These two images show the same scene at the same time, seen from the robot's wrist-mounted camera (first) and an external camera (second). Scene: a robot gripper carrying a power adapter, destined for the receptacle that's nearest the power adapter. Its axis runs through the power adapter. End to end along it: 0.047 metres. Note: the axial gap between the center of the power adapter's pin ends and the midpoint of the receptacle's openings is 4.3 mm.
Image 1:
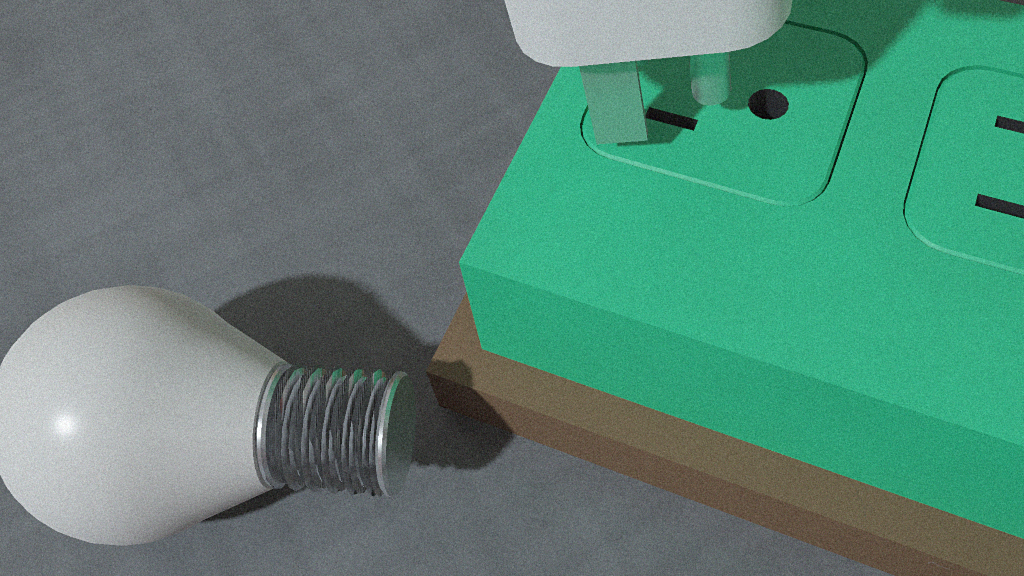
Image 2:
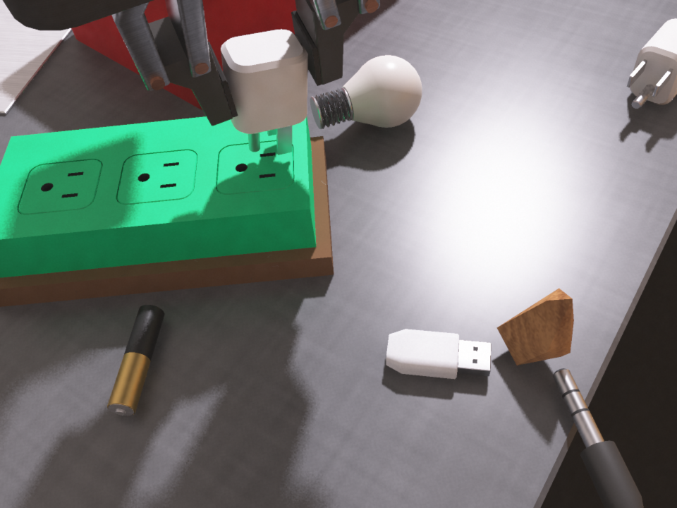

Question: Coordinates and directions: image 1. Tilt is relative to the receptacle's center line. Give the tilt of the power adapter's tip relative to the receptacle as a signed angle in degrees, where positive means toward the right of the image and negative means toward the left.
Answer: +8°
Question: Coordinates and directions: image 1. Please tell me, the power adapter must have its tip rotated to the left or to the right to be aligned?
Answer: To the left.
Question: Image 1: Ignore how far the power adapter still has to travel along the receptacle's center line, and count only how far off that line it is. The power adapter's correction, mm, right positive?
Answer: 7.5 mm
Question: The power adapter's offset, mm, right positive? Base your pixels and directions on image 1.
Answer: -7.5 mm
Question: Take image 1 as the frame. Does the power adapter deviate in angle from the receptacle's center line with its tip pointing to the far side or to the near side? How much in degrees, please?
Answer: near side, 1°
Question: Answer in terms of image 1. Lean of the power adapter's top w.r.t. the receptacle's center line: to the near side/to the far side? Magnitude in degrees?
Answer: far side, 1°
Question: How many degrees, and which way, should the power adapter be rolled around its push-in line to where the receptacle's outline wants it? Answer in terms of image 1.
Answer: 19° clockwise.
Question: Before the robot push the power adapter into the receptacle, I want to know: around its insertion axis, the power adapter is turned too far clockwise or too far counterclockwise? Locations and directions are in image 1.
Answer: Too far counterclockwise
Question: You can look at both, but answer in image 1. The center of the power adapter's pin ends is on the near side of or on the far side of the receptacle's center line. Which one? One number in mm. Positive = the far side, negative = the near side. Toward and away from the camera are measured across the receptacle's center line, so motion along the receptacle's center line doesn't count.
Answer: -5.2
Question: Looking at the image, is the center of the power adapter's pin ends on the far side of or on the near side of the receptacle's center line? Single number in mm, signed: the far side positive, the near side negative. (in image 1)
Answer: -5.2
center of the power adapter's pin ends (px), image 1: (664, 97)
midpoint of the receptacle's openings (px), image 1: (724, 93)
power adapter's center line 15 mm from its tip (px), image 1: (652, 7)
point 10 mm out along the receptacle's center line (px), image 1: (732, 38)
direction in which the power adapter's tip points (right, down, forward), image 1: [0.22, 0.53, 0.82]
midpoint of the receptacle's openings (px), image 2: (255, 166)
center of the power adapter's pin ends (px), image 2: (268, 146)
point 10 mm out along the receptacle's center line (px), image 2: (250, 148)
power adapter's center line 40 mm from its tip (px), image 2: (264, 64)
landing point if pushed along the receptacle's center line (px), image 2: (269, 153)
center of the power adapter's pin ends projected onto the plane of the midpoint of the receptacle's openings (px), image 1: (663, 119)
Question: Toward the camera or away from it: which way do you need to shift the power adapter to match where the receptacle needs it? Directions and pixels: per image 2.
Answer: Toward
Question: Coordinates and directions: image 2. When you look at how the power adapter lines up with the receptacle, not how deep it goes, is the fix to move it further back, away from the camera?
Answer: No
